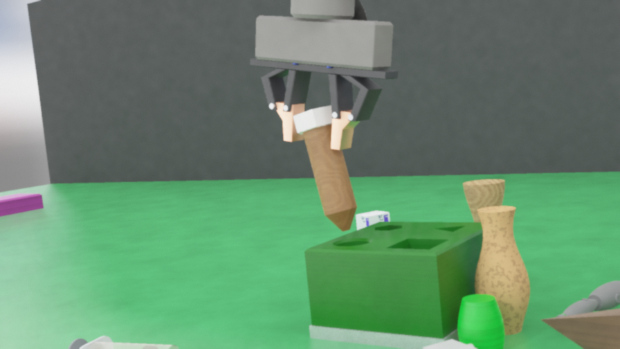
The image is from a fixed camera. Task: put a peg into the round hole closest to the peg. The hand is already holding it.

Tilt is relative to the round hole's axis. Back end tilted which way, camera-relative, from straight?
Away from the camera.
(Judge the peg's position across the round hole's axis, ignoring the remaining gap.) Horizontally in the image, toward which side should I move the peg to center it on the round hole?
The right.
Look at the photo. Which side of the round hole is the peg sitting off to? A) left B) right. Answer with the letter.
A
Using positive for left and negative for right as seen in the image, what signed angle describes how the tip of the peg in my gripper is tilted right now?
-9.7°
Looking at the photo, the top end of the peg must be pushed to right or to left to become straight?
right
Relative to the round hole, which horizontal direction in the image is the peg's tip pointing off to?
Right
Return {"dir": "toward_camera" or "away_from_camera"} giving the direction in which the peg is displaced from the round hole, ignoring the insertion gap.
{"dir": "away_from_camera"}
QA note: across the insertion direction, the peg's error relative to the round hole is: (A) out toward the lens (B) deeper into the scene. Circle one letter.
B
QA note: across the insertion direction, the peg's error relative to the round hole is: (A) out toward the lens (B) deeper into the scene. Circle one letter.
B
